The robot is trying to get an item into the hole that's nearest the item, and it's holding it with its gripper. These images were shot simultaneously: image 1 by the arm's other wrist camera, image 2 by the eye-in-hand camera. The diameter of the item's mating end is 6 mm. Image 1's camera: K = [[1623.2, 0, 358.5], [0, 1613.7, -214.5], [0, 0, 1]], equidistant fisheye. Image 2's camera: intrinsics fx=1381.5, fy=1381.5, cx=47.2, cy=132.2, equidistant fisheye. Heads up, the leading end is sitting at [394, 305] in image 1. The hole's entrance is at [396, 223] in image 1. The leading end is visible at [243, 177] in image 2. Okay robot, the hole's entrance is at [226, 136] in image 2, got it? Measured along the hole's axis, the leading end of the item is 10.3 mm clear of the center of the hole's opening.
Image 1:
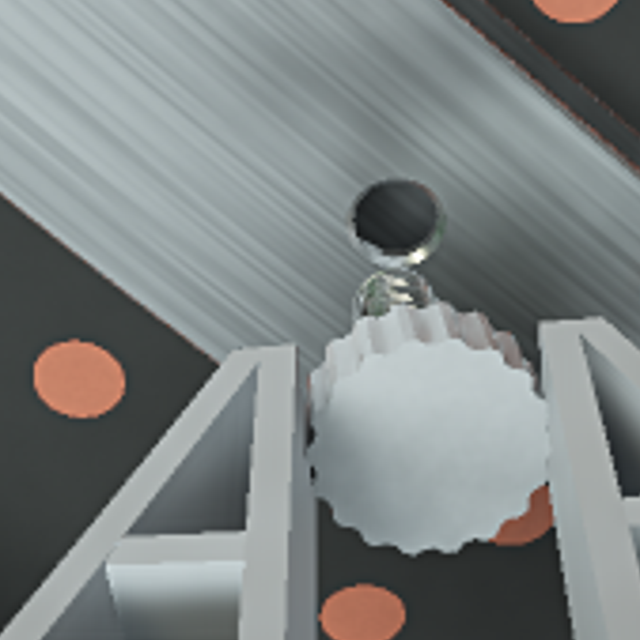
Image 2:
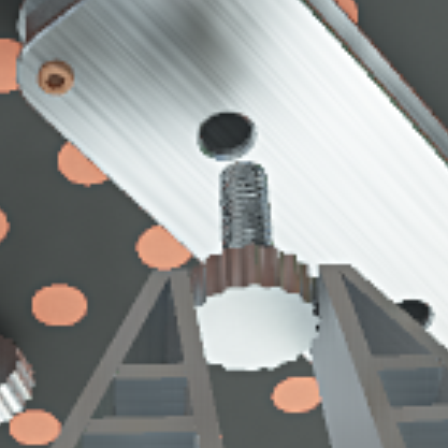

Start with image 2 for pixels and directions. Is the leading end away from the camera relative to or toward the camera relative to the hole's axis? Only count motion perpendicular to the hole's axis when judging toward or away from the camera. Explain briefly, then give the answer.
Image 2: leading end at [243, 177], hole at [226, 136]
Image 1: leading end at [394, 305], hole at [396, 223]
Let g be the gap along the axis, d the offset away from image 2's camera, and s the offset to the right in image 2
s ≈ 1.2 mm
In image 2 it looks 5.0 mm out along the axis: 0.58 g + 0.81 d = 5.0
In image 1 it looks 5.8 mm out along the axis: 0.45 g - 0.88 d + 0.15 s = 5.8
Solving: g = 10.2 mm, d = -1.2 mm
=> toward
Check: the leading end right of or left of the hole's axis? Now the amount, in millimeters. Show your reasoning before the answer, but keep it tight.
Leading end at [243, 177], hole at [226, 136]
Gap along the axis ≈ 10.3 mm
Pushed straight in, it lands at [234, 127]
Its miss has a component of 9.3 px right
Scale that way ≈ 8.06 px/mm
Offset = 9.3 / 8.06 = 1.2 mm
=> 1.2 mm right
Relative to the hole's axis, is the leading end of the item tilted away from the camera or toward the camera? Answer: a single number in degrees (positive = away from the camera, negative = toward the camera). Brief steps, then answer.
Leading end at [243, 177]
20 mm back along its center line: [251, 307]
If it were straight, that would be at [261, 289]
The difference has a component of 16.7 px away from the camera
At about 6.91 px/mm, that's 16.7 / 6.91 = 2.4 mm
Its rear end leans asin(2.4 / 20) = 7° that way, so its leading end points toward the camera
=> -7
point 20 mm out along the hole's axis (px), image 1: [415, 358]
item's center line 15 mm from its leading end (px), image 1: [416, 392]
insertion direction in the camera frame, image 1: [-0.04, -0.20, 0.98]
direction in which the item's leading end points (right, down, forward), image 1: [-0.07, -0.06, 1.00]
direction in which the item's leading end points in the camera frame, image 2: [0.05, -0.67, 0.74]
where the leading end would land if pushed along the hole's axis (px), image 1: [386, 239]
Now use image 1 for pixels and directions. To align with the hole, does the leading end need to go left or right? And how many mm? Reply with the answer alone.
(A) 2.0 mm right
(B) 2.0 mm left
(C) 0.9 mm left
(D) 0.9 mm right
D
